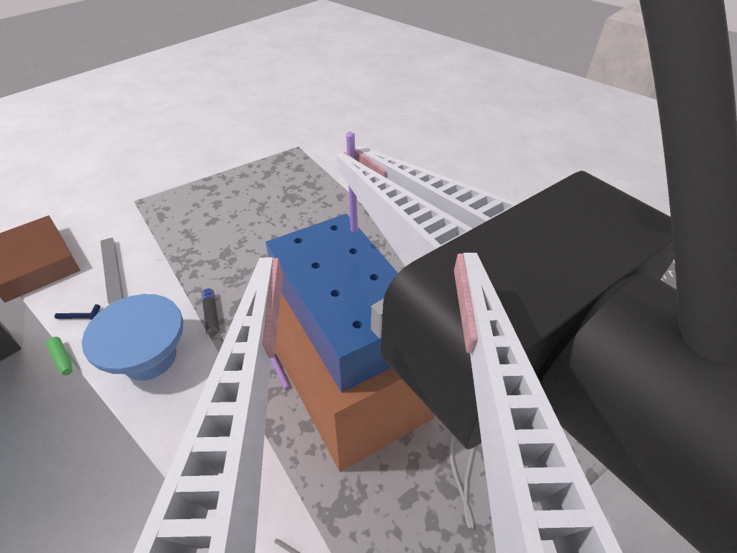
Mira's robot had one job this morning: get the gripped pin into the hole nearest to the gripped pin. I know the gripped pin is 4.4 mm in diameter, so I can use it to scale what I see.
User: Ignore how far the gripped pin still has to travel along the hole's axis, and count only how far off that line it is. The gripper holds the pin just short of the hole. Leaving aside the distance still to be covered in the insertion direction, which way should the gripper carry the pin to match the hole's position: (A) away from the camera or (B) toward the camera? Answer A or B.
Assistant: B

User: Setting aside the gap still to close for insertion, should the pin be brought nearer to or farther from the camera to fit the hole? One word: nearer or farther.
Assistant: nearer

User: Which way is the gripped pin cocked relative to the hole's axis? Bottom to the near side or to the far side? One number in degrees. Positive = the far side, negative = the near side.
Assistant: 2

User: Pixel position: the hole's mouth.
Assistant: [353, 251]

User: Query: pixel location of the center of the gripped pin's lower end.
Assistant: [354, 230]

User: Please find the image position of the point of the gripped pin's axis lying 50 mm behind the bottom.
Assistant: [351, 157]

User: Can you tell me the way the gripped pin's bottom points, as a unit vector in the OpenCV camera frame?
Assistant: [0.01, 0.67, 0.74]

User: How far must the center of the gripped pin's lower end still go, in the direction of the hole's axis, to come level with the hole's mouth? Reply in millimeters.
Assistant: 14 mm

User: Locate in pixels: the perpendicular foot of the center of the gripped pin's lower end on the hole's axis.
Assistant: [352, 233]

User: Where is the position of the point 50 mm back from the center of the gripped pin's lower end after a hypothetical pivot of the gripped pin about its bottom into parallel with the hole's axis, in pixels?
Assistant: [353, 155]

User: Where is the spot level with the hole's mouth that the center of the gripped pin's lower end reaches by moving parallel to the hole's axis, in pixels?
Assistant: [354, 248]
